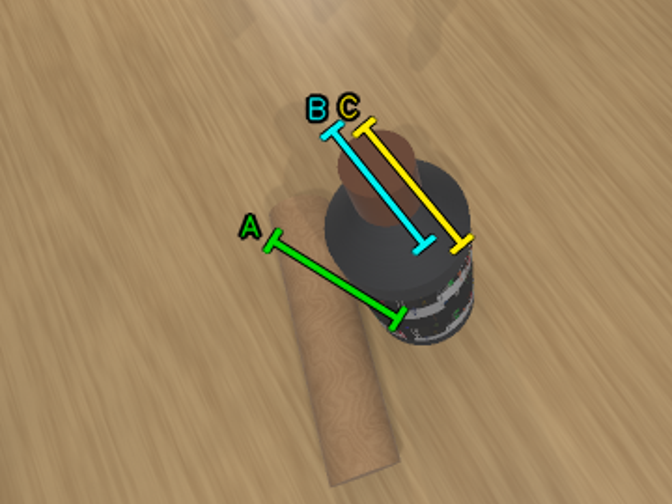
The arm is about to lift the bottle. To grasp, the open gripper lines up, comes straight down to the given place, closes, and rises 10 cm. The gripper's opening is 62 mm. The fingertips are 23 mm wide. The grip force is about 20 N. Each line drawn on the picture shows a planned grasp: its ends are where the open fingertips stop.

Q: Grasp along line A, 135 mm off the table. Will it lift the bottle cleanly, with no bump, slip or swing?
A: No
